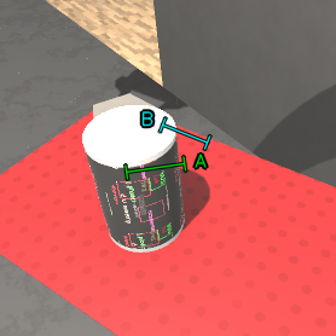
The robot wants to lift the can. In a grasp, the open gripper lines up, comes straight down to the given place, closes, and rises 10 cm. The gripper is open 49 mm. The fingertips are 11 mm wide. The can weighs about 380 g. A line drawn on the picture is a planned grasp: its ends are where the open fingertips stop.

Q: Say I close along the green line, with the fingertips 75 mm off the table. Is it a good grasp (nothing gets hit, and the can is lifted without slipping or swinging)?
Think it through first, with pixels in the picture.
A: Open fingertips: [126, 172] and [184, 163]
Way in: a finger hits the can at [119, 144].
Answer: No.
